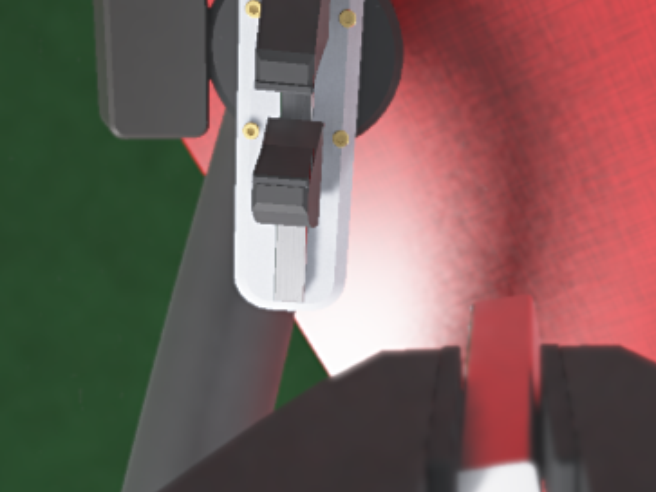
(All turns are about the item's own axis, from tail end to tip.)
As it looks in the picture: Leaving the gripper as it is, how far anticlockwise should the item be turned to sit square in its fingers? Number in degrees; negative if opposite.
-9

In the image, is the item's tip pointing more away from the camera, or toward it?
Away

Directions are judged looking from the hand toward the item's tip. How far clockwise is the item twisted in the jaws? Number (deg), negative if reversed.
-9

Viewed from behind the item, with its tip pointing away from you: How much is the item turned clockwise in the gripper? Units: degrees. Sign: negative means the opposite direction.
-9
